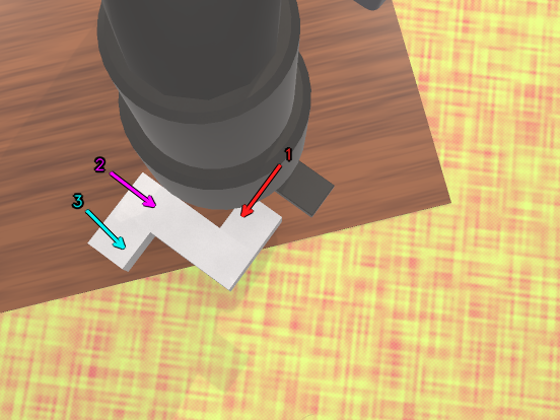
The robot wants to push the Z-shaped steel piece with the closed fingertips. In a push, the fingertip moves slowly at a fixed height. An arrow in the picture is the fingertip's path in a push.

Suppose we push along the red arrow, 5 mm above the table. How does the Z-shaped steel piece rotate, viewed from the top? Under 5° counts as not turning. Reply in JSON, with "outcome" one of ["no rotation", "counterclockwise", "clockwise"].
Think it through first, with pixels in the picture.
The push goes from (279, 165) to (243, 215).
In the picture, it goes mostly down.
The center of mass is at (186, 232).
The push's line passes right of the center of mass.
Pushing down, right of the center of mass, turns it clockwise.
Answer: {"outcome": "clockwise"}
